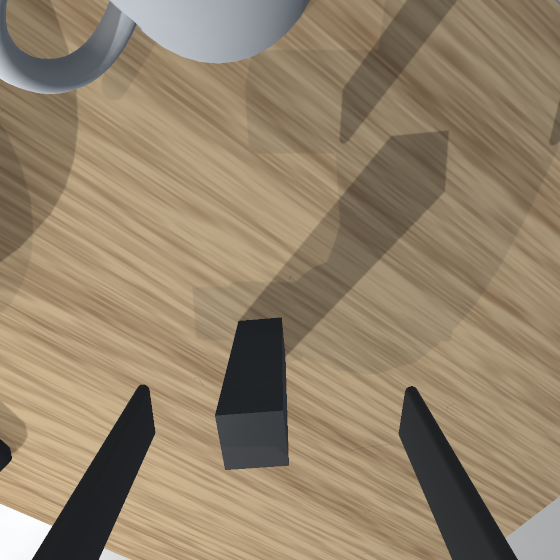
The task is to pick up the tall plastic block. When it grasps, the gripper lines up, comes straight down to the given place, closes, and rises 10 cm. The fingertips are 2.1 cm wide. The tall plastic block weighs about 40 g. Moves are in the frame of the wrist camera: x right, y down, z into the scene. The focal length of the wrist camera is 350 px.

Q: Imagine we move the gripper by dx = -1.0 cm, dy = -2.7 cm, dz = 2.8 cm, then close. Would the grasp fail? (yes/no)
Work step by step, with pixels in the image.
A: Open fingertips: (153, 319) and (354, 321)
Their height above the table: 4.1 cm
Way in: clear.
Between the pads: nothing. They close 0.7 cm to the side of it.
Answer: yes
